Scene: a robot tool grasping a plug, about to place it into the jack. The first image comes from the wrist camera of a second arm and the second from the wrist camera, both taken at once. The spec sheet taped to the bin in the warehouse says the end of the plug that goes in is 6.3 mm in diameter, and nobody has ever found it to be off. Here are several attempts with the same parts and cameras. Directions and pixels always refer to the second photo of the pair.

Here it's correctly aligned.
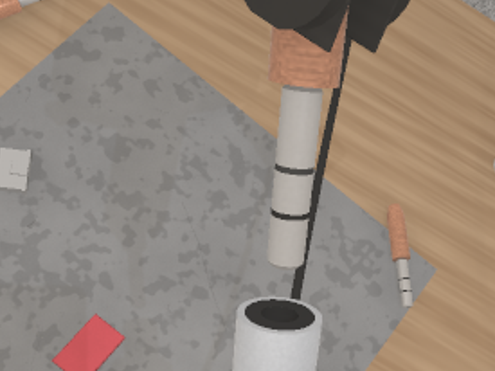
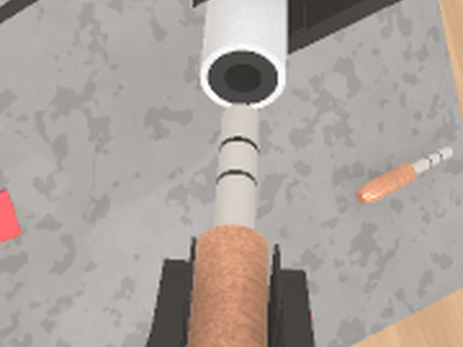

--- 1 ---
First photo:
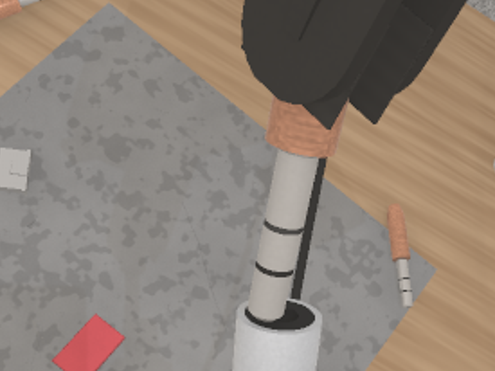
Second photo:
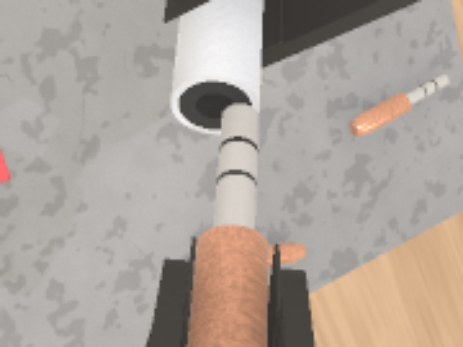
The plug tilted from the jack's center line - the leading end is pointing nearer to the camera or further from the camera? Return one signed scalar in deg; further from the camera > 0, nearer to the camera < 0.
7.1

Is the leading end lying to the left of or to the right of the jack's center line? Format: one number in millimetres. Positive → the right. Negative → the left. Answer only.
4

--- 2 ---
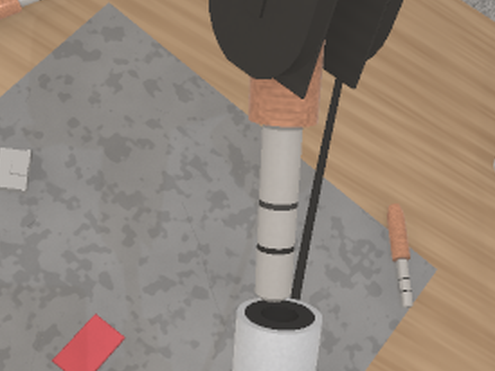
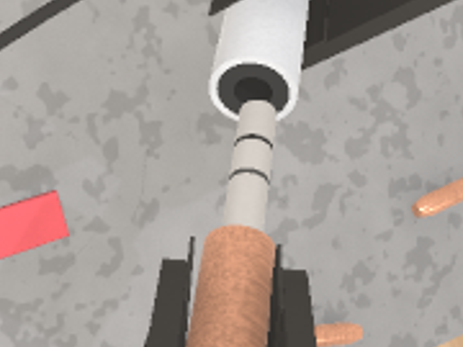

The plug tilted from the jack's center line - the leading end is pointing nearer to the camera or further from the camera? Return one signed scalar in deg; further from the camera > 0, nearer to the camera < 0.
-1.7

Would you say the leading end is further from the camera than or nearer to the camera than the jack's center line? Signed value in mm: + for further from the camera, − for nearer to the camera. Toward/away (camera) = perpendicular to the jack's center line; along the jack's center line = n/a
1

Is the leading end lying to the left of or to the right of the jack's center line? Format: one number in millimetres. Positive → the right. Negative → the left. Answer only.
2
